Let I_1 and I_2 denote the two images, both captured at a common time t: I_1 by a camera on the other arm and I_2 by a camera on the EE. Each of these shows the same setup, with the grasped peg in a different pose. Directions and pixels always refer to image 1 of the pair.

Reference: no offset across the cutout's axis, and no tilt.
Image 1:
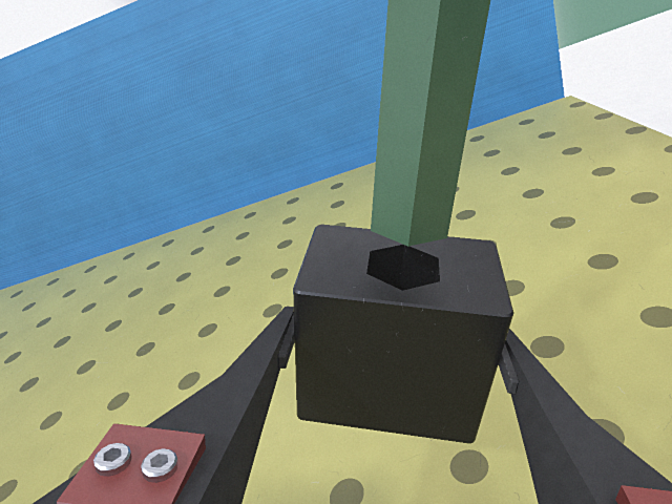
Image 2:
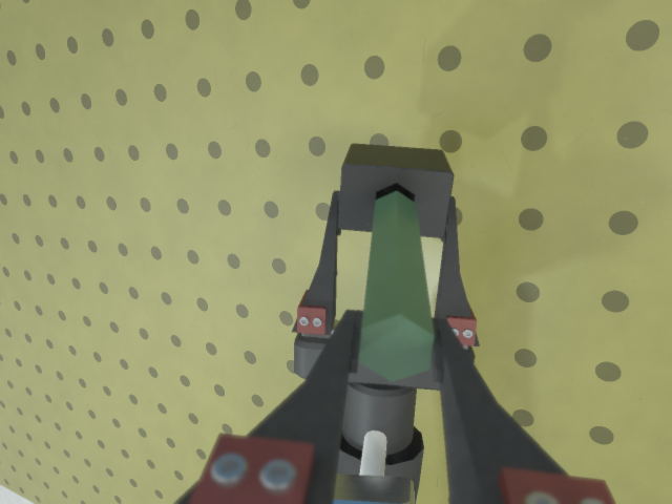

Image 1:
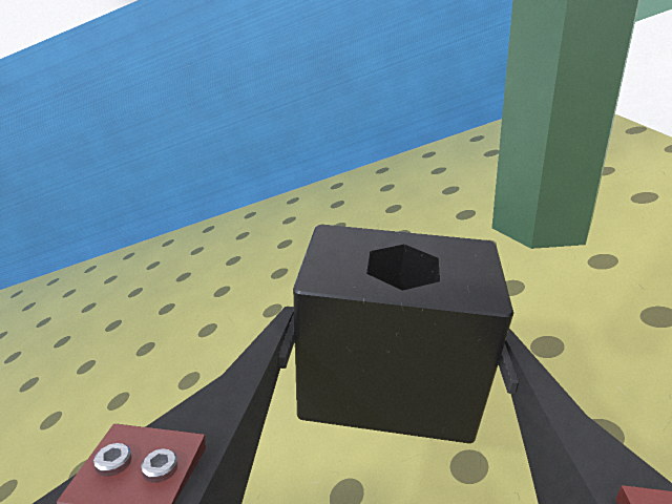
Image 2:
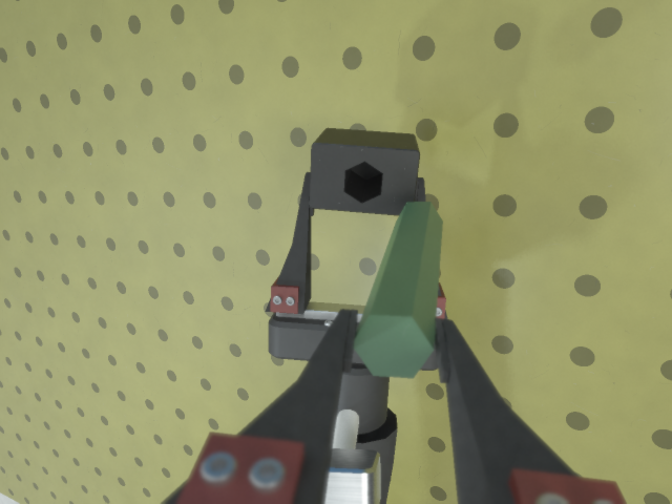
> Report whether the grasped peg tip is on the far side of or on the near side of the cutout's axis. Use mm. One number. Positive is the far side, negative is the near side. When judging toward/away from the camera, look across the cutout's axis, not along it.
-5.4

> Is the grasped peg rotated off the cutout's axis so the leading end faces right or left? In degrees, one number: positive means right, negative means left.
7

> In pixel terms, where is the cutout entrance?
(403, 265)

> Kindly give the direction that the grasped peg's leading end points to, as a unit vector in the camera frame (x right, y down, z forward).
[0.09, 0.85, 0.52]

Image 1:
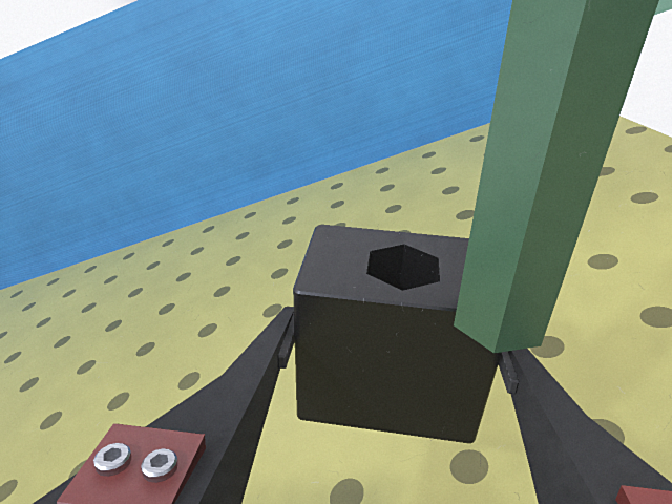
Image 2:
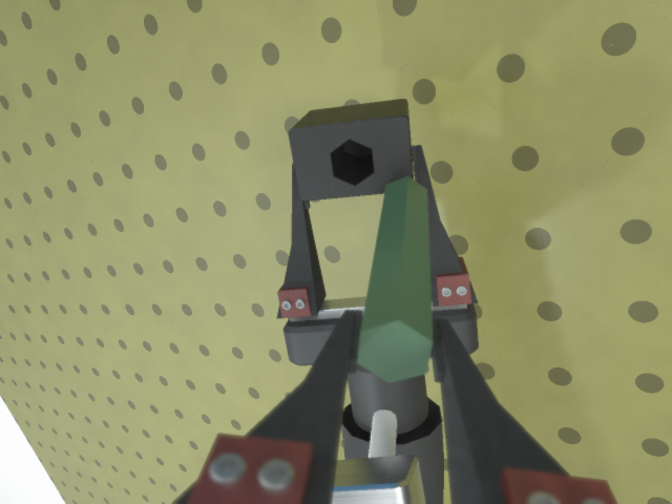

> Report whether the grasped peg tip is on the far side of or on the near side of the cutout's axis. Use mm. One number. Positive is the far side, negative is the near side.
-16.4

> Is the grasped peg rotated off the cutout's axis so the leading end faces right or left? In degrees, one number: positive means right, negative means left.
2

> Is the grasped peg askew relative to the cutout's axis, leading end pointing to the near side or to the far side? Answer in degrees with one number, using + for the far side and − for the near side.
3

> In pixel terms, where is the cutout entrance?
(403, 265)

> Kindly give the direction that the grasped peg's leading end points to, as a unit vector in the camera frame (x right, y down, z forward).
[0.01, 0.81, 0.58]

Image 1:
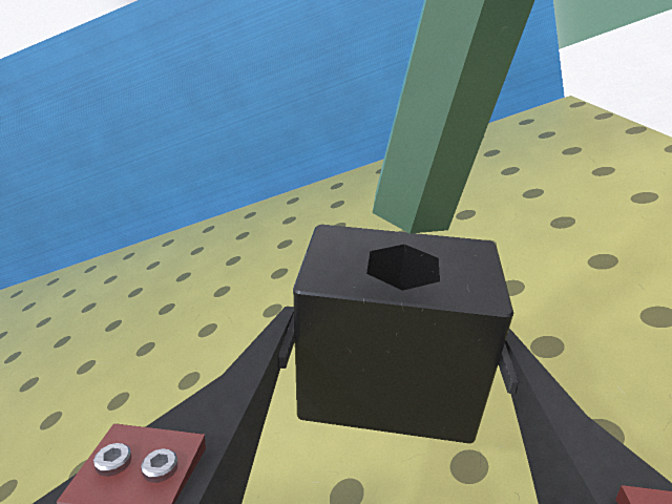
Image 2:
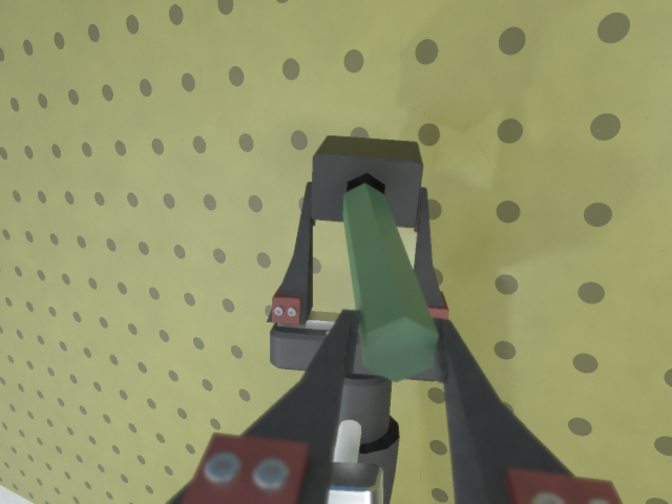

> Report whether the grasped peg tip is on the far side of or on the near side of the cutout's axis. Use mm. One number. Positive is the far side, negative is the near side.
-0.1

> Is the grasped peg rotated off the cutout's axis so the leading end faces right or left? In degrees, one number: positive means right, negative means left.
-9

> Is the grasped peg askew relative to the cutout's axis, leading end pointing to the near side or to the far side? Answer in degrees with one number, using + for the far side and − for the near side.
1

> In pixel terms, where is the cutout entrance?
(403, 265)

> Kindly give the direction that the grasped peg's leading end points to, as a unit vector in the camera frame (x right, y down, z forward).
[-0.17, 0.80, 0.58]

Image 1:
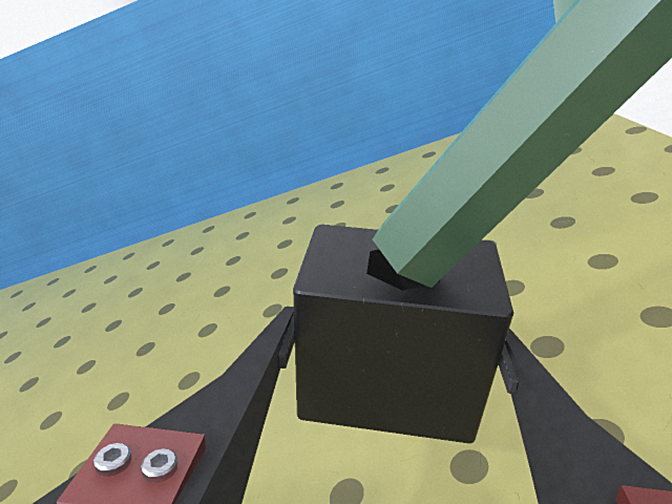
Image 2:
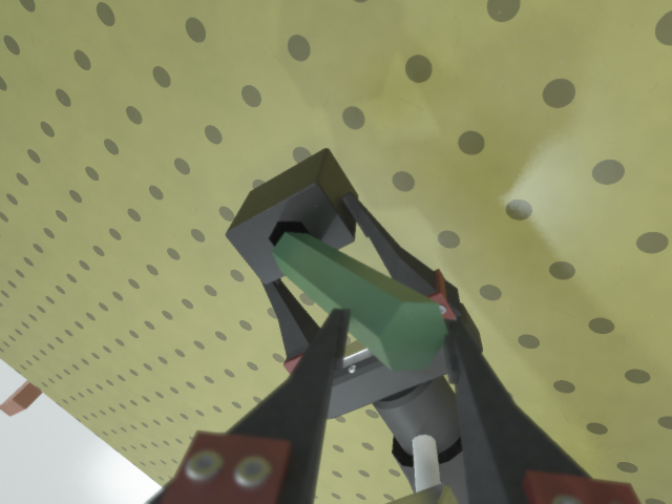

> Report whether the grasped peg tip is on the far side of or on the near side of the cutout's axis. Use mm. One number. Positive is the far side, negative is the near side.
-4.7

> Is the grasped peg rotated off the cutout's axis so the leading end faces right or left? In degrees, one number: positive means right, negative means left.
-32

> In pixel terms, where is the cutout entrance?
(403, 265)

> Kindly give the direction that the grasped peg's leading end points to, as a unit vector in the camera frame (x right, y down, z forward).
[-0.55, 0.66, 0.51]

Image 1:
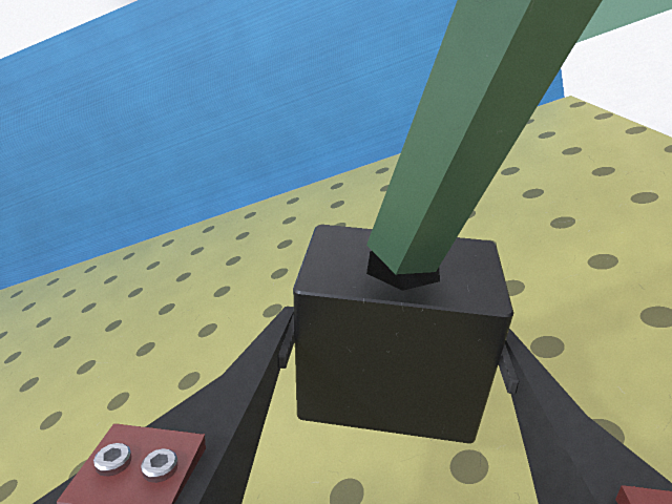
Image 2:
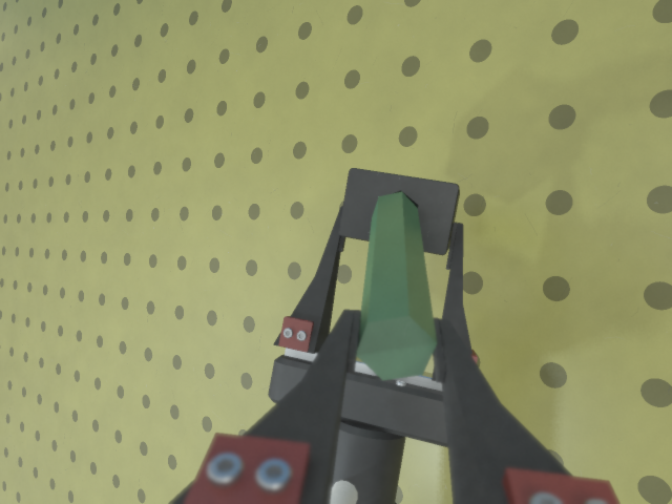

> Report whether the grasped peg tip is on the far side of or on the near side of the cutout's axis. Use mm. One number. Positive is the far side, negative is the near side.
-0.1

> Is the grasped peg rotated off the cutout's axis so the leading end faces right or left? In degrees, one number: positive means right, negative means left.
-12

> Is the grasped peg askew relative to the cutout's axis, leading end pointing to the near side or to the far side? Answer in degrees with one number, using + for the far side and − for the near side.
18

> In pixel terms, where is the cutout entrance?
(403, 265)

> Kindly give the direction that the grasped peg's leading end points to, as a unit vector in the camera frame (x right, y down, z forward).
[-0.17, 0.59, 0.79]
